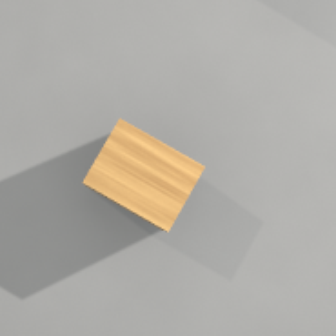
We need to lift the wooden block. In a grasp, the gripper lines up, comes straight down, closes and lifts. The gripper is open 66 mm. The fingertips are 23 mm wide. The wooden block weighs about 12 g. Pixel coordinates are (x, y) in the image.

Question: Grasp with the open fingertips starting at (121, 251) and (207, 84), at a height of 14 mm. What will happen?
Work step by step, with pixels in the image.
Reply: Way in: clear.
The fingers overlap it by 11 mm from their tips.
Width at the pads: 24 mm
Once gripped, the pads press on it head-on.
Weight: about 12 g
Center of mass: (141, 177), 7 mm horizontally from the middle of where it's gripped
The pads can hold that.
Answer: It's held firmly, and lifts cleanly.
